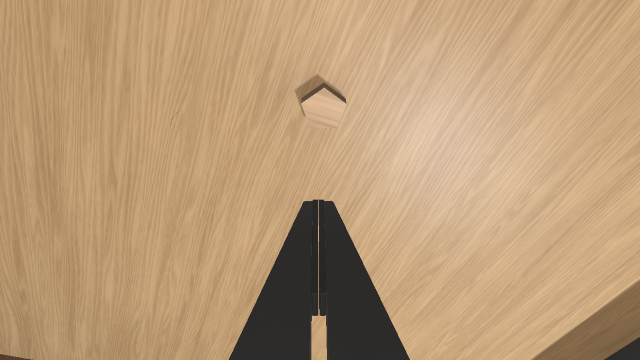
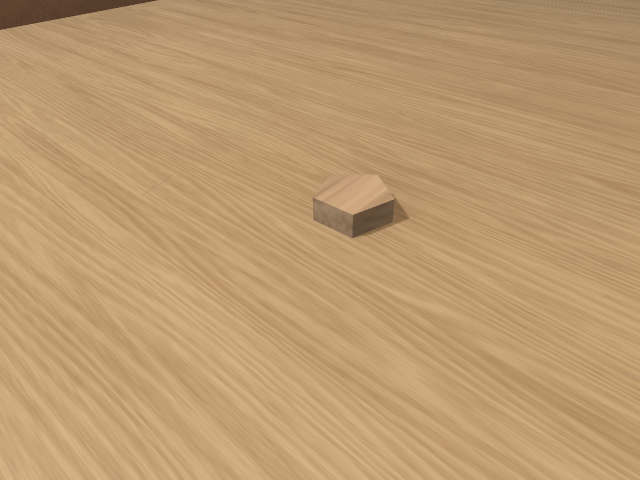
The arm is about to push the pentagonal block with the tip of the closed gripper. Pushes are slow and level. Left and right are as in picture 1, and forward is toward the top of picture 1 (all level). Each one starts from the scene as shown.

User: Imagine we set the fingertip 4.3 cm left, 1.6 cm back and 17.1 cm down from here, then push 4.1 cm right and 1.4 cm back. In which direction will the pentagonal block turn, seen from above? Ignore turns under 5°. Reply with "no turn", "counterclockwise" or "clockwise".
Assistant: no turn

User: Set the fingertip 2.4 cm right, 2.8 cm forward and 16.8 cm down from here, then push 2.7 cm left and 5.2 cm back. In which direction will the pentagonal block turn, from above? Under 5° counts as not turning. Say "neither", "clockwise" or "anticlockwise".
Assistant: anticlockwise

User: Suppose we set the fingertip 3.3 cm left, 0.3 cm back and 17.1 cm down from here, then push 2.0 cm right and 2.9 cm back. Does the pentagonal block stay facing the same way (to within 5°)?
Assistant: No.

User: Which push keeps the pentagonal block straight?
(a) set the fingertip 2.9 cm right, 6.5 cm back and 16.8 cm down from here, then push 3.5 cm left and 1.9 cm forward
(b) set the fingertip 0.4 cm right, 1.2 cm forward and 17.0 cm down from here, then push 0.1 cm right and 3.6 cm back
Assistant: (b)
